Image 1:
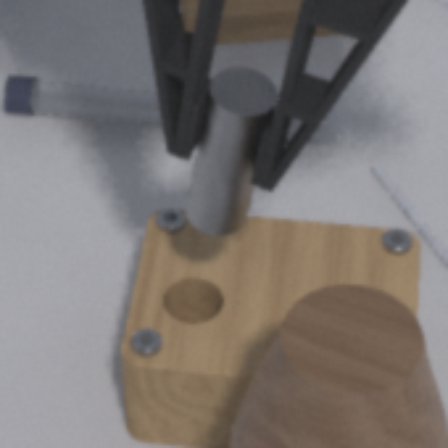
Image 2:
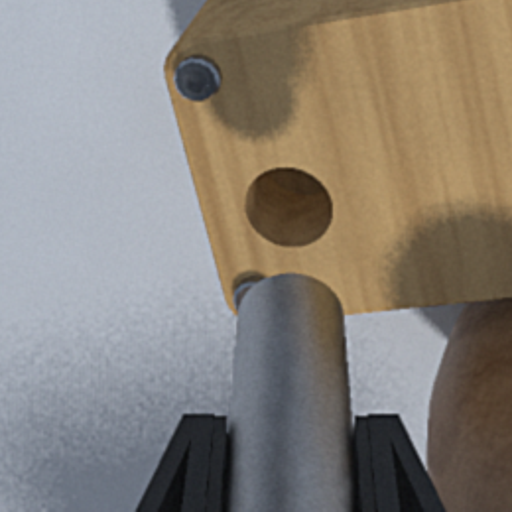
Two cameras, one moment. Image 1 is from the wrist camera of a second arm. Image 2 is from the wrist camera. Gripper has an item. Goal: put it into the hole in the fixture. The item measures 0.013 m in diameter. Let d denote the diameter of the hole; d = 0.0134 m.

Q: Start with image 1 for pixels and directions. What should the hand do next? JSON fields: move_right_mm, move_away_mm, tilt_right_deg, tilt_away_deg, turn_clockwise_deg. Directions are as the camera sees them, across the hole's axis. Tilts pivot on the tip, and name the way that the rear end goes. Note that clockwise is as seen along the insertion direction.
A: {"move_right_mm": -5.0, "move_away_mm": 0.1, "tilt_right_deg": -8, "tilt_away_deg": 4, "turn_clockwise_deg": 0}
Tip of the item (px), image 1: (216, 211)
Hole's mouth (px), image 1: (193, 300)
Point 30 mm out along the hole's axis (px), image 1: (192, 205)
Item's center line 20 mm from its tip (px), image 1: (231, 147)
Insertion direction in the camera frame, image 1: [0.05, 0.69, 0.72]
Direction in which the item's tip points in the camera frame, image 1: [-0.08, 0.64, 0.77]
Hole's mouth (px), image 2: (288, 207)
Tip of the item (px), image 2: (290, 319)
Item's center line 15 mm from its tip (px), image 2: (290, 410)
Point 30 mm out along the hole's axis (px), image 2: (250, 336)
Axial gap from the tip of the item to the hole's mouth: 28.3 mm
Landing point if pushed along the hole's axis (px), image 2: (319, 200)
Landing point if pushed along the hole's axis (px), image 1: (215, 300)
